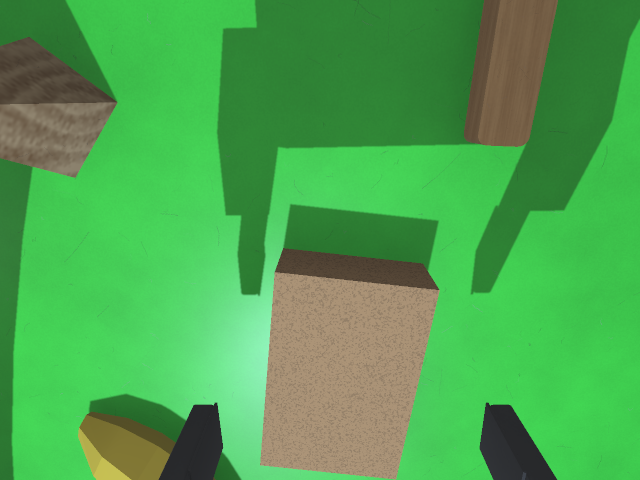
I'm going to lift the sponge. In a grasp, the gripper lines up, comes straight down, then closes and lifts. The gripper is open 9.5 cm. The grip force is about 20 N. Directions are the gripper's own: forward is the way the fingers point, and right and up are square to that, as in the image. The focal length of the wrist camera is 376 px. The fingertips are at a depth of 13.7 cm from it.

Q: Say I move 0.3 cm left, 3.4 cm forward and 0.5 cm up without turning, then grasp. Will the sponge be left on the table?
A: No

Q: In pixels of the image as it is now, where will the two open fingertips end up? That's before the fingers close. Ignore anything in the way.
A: (234, 356) and (448, 355)

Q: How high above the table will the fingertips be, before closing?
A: 1.8 cm
